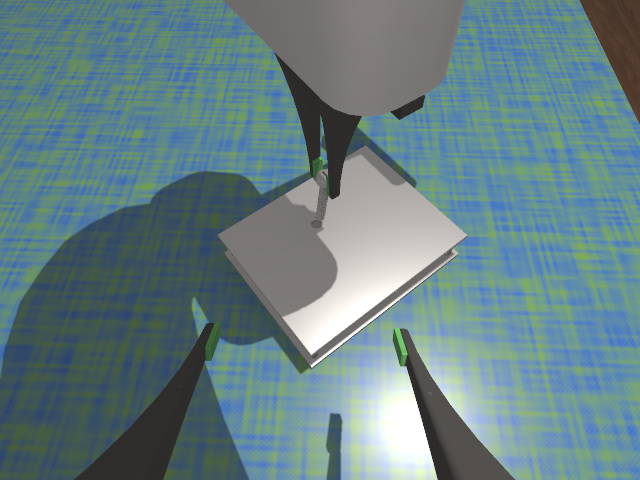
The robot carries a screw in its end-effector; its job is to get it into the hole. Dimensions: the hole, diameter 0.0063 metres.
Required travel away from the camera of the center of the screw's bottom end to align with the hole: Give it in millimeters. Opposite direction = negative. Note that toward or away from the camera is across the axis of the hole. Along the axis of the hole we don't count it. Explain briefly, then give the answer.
Bottom at (320, 217), hole at (316, 223)
Gap along the axis ≈ 5.3 mm
Pushed straight in, it lands at (320, 221)
Its miss has a component of 1.5 px further from the camera
Scale that way ≈ 1.31 px/mm
Offset = 1.5 / 1.31 = 1.1 mm
Final answer: -1.1

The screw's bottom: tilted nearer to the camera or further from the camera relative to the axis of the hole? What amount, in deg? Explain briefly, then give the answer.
Bottom at (320, 217)
30 mm back along its center line: (325, 183)
If it were straight, that would be at (319, 187)
The difference has a component of 3.4 px further from the camera
At about 1.38 px/mm, that's 3.4 / 1.38 = 2.5 mm
Its rear end leans asin(2.5 / 30) = 5° that way, so its bottom points nearer to the camera
Final answer: nearer, 5 degrees

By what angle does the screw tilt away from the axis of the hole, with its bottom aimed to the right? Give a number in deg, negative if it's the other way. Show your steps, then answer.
Bottom at (320, 217)
30 mm back along its center line: (325, 183)
If it were straight, that would be at (319, 187)
The difference has a component of 5.3 px to the right
At about 1.76 px/mm, that's 5.3 / 1.76 = 3.0 mm
Its rear end leans asin(3.0 / 30) = 6° that way, so its bottom points to the left
Final answer: -6
